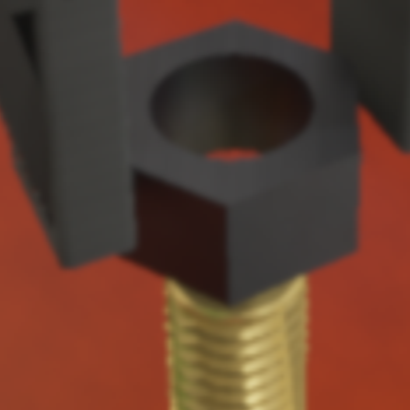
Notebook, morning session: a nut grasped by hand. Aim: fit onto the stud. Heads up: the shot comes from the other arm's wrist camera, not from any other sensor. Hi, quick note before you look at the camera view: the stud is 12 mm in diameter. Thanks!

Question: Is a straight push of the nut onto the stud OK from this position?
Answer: Yes. It's lined up and straight, so slide it straight on.
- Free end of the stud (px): (235, 262)
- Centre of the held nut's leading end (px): (234, 204)
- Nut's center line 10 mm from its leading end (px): (232, 105)
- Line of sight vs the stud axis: 45°
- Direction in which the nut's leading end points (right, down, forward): [0.00, 0.87, 0.49]
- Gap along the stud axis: 6.3 mm
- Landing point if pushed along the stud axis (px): (235, 262)
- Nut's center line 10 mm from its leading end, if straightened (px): (232, 105)
